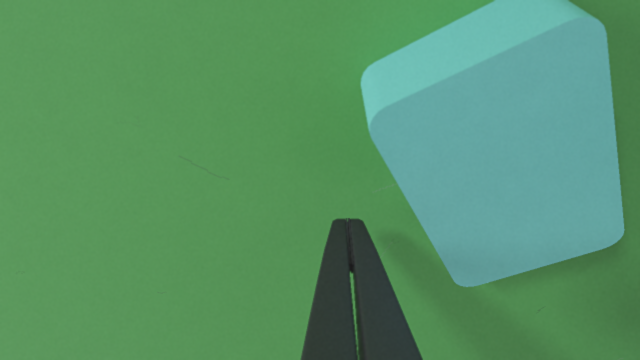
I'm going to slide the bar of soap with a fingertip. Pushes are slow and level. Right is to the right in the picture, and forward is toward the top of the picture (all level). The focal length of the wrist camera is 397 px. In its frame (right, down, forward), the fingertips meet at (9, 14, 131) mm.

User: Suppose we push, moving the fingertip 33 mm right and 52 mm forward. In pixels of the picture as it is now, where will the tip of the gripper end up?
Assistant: (491, 76)

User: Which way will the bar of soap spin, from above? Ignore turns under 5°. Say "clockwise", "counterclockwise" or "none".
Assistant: clockwise

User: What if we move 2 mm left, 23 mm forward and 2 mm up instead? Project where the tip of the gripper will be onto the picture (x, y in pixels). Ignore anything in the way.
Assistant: (343, 172)

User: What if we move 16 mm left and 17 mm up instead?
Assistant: (296, 264)
